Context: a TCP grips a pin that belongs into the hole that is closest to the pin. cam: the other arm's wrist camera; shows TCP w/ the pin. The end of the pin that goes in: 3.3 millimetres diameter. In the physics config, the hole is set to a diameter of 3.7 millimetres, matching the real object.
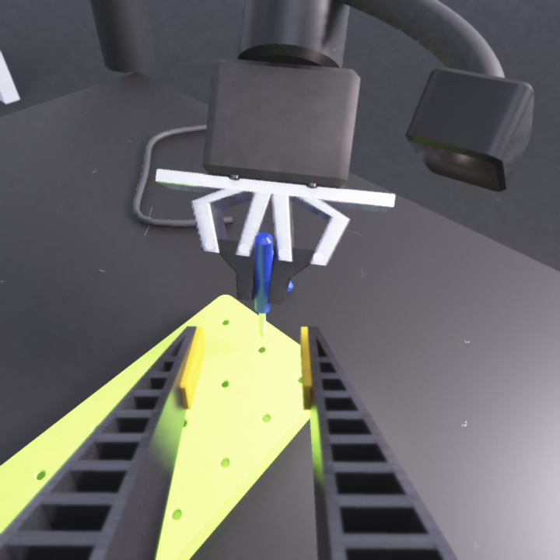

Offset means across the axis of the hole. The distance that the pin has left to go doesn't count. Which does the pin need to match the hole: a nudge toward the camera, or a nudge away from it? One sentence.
It needs a nudge toward the camera.
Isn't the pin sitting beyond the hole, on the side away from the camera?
Yes
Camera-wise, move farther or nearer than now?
Nearer
